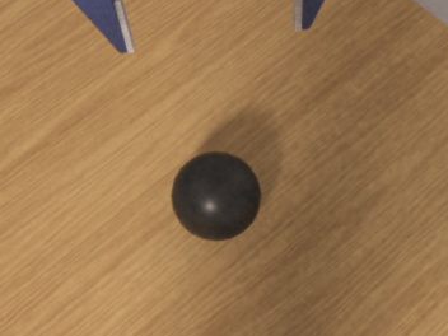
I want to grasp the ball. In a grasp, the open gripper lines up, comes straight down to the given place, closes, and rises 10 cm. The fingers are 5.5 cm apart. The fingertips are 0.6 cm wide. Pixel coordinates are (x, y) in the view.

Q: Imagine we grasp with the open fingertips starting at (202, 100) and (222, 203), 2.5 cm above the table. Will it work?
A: No.
